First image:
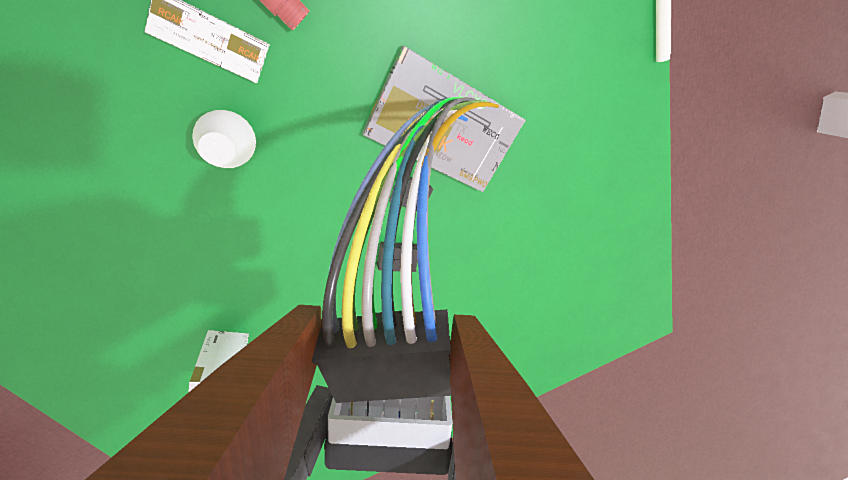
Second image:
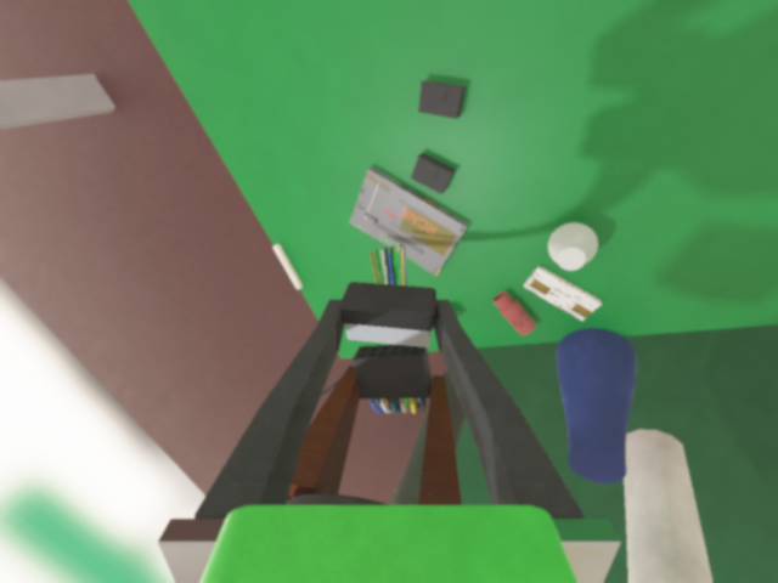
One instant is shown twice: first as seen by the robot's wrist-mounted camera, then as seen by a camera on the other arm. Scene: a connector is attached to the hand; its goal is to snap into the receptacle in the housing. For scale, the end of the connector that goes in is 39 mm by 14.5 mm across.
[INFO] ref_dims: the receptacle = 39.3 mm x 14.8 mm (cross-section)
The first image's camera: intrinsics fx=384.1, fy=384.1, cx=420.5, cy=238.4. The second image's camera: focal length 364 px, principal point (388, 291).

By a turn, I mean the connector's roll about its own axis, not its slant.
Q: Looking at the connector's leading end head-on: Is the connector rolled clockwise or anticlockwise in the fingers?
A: Clockwise

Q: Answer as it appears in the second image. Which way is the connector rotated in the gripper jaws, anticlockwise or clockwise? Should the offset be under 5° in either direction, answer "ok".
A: ok

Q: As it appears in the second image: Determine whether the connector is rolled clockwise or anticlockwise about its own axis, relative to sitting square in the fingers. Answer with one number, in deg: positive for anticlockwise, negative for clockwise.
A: -2

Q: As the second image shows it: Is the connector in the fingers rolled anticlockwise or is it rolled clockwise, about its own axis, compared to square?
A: Clockwise

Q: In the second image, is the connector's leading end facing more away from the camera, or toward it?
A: Toward
